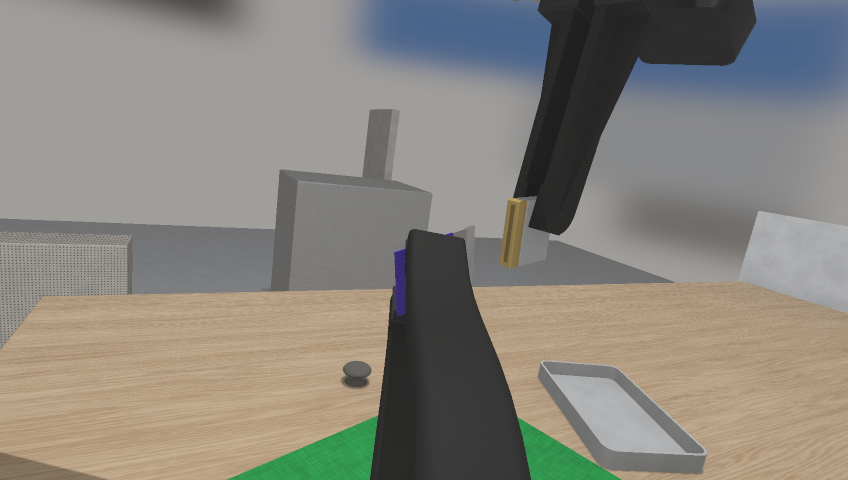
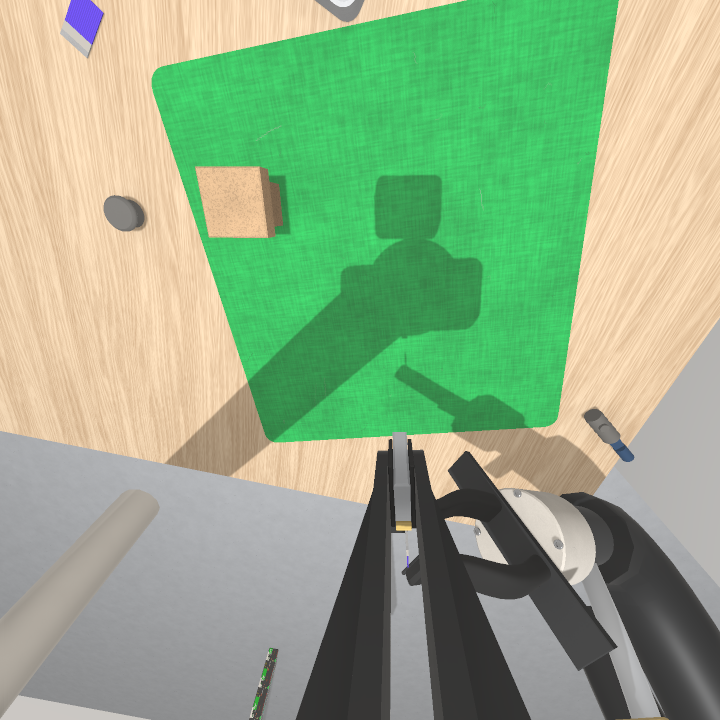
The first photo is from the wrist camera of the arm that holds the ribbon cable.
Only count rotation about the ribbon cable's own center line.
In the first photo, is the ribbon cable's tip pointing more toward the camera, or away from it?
away

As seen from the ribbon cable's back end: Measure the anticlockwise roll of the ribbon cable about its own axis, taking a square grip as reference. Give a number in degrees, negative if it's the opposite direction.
+22
